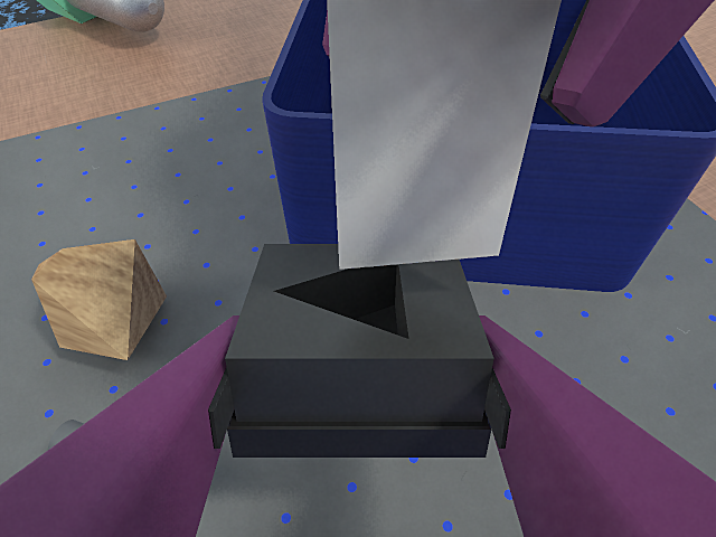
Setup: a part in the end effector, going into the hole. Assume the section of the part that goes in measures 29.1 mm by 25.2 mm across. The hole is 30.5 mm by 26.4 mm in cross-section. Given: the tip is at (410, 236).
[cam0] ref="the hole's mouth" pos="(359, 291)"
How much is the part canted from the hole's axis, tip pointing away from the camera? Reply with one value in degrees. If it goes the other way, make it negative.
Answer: 11

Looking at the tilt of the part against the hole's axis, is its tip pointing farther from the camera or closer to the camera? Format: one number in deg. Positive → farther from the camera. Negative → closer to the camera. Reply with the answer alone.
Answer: 11

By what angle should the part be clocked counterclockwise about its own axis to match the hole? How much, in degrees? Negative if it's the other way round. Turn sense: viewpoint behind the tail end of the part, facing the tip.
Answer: -37

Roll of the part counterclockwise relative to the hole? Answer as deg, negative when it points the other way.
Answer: 37

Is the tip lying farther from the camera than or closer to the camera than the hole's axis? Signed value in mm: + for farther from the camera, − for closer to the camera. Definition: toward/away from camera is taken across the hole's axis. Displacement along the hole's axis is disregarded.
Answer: 1.7

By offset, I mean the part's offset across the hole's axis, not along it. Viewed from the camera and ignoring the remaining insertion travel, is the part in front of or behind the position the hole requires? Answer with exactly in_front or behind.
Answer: behind
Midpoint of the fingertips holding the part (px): (433, 83)
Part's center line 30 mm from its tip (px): (423, 81)
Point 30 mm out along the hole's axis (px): (359, 146)
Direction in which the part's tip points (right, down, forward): [0.01, 0.74, 0.67]
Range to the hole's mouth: 10.0 cm
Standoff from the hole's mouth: 12.0 mm
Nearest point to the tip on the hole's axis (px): (359, 239)
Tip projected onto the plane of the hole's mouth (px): (407, 288)
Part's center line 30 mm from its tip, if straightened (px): (421, 70)
